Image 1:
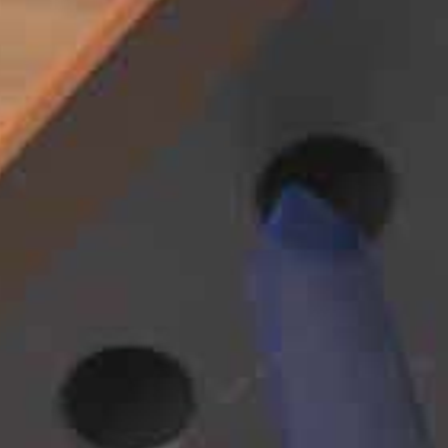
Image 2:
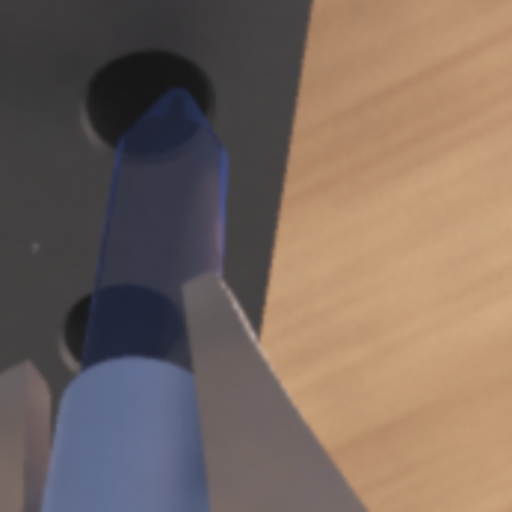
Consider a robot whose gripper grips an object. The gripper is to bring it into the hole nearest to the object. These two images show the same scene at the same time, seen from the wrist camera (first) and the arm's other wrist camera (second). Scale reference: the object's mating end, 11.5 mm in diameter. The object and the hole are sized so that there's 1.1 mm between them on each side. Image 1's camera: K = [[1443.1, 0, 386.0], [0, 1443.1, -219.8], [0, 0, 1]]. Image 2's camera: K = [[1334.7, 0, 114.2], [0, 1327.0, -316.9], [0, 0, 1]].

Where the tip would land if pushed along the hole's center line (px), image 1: [293, 194]
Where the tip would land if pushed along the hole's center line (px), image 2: [177, 96]
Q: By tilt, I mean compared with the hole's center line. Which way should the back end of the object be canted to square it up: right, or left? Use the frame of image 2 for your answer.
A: It should be canted right.
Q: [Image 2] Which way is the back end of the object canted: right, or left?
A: It's canted left.
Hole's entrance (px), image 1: [327, 200]
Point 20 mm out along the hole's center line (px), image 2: [166, 234]
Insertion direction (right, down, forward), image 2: [-0.06, -0.31, 0.95]
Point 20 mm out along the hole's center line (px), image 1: [332, 329]
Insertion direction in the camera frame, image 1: [-0.06, -0.29, 0.96]
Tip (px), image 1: [293, 197]
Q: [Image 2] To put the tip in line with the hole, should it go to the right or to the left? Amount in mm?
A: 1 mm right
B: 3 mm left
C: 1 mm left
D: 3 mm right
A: B
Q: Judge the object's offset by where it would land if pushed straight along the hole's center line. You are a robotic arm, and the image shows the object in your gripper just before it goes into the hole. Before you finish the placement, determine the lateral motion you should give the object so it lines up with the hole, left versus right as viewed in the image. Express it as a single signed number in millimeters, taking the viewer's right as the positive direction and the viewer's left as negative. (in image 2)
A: -3 mm
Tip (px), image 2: [178, 98]
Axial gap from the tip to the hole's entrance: 0 mm
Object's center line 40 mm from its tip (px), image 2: [145, 401]
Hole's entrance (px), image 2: [148, 108]
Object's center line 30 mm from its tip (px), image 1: [351, 424]
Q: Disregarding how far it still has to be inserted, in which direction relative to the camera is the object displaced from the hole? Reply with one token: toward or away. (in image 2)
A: toward
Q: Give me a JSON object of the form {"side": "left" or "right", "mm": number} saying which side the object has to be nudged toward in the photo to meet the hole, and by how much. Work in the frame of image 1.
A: {"side": "right", "mm": 3}
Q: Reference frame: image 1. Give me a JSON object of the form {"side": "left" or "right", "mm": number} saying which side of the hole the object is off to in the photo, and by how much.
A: {"side": "left", "mm": 3}
